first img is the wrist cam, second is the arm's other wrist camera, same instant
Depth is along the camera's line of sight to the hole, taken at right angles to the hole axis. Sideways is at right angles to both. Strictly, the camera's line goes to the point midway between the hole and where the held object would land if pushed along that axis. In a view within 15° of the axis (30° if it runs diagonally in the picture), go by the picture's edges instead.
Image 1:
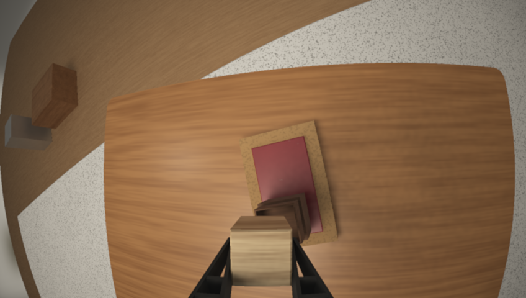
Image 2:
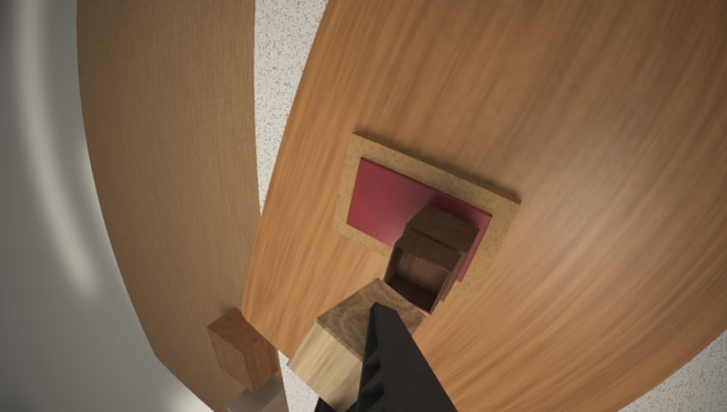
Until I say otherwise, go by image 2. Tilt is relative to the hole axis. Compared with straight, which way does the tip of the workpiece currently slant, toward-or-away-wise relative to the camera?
Away from the camera
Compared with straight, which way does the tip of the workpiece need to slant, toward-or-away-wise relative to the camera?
Toward the camera
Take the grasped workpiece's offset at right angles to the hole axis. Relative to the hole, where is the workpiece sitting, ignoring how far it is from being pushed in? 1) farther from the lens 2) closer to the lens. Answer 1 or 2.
1
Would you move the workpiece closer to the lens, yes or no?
Yes
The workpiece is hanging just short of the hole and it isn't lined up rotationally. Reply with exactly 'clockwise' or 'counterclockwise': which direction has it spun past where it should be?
clockwise
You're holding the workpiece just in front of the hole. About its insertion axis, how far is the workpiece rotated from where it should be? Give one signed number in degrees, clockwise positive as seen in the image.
+10.8°
